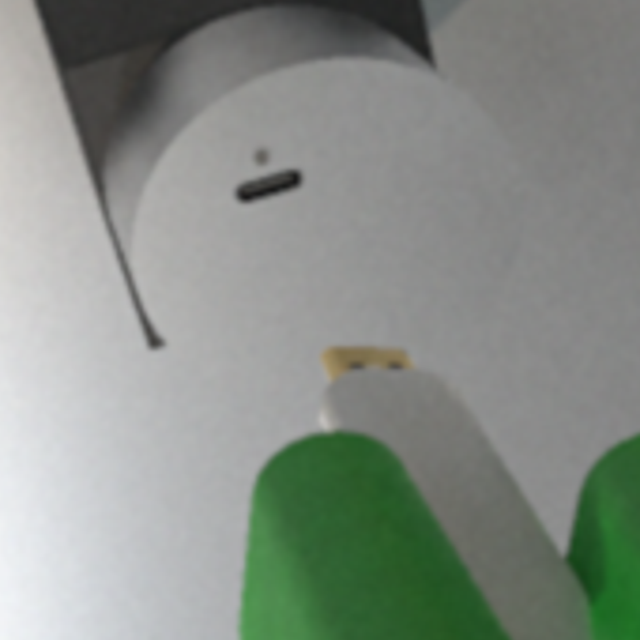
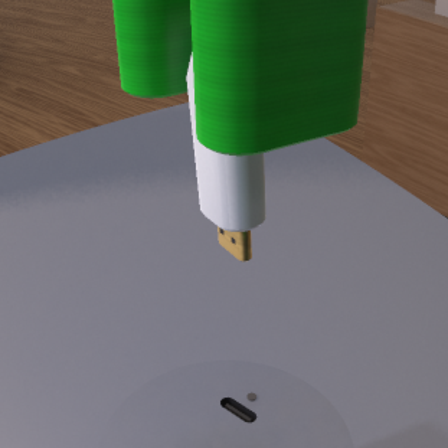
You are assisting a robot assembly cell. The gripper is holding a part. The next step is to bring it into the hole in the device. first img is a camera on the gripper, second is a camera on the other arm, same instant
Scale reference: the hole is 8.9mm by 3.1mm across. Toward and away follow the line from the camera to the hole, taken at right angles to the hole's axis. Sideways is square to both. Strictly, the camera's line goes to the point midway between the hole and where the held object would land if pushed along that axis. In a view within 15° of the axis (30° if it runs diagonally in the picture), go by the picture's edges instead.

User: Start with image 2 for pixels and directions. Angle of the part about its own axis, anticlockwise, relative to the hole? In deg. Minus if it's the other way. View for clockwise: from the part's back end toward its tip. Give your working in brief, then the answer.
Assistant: Across its tip, its midline runs from (228, 252) to (241, 247)
Matched to the hole, that would run from (230, 253) to (239, 247)
So it's rolled about 18° clockwise
Answer: -18

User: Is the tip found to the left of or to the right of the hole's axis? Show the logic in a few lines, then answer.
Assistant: Tip at (235, 250), hole at (238, 409)
Gap along the axis ≈ 38.0 mm
Pushed straight in, it lands at (235, 400)
Its miss has a component of 3.1 px to the left
Scale that way ≈ 4.83 px/mm
Offset = 3.1 / 4.83 = 0.6 mm
Answer: Left

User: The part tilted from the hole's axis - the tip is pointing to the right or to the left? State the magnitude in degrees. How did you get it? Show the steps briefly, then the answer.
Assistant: Tip at (235, 250)
10 mm back along its center line: (231, 198)
If it were straight, that would be at (234, 199)
The difference has a component of 3.2 px to the left
At about 6.35 px/mm, that's 3.2 / 6.35 = 0.5 mm
Its back end leans asin(0.5 / 10) = 3° that way, so its tip points to the right
Answer: 3 degrees right

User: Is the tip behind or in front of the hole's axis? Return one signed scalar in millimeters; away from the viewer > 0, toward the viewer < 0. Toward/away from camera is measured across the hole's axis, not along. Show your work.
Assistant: Image 2: tip at (235, 250), hole at (238, 409)
Image 1: tip at (363, 356), hole at (268, 186)
Let g be the gap along the axis, d the offset away from image 2's camera, and s the offset to the right in image 2
s ≈ -0.6 mm
In image 2 it looks 26.5 mm out along the axis: 0.65 g + 0.76 d = 26.5
In image 1 it looks 18.1 mm out along the axis: 0.53 g - 0.78 d - 0.34 s = 18.1
Solving: g = 37.7 mm, d = 2.7 mm
Answer: +2.7

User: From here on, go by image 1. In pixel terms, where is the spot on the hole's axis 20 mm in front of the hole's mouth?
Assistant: (323, 267)

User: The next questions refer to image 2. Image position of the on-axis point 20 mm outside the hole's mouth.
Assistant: (238, 339)

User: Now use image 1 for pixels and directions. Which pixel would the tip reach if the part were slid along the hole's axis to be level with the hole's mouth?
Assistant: (249, 180)
